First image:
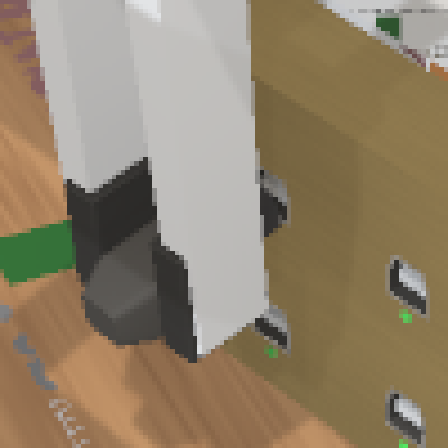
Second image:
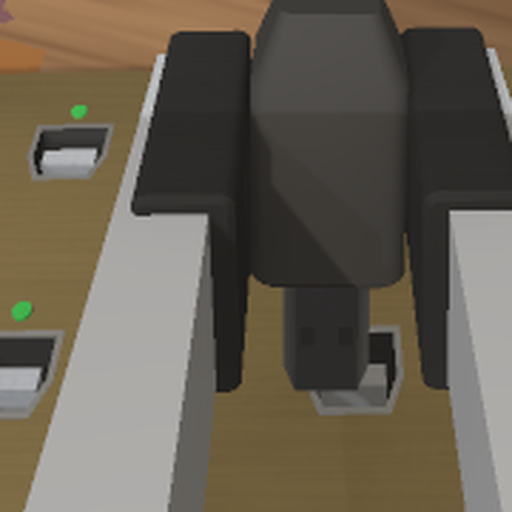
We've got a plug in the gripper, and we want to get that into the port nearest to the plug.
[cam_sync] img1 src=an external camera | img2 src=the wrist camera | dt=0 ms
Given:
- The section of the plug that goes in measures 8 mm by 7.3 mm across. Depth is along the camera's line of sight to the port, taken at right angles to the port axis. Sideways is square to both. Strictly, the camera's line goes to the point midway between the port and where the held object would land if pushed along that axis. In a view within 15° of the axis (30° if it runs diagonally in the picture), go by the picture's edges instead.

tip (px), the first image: [264, 199]
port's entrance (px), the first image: [270, 193]
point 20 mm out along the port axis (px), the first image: [182, 244]
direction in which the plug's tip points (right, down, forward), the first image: [0.71, -0.51, 0.49]
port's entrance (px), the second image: [353, 368]
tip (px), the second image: [325, 361]
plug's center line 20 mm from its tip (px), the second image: [327, 163]
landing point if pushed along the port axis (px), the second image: [325, 391]
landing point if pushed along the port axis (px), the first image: [281, 189]
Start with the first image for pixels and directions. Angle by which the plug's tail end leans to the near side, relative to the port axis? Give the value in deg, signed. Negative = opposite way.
-9
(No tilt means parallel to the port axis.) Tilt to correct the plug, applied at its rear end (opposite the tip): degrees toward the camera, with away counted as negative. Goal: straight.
9°
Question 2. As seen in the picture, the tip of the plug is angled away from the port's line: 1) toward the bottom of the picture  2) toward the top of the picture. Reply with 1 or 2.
2
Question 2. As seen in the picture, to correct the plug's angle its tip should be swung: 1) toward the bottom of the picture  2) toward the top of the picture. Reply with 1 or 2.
1
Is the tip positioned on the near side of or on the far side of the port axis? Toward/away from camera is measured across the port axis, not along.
near side
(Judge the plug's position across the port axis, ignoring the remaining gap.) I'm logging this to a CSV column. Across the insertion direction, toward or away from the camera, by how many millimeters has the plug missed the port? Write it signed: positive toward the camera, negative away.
3
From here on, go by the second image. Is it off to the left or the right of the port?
left
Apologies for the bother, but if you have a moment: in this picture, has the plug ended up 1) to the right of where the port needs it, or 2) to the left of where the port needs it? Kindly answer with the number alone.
2
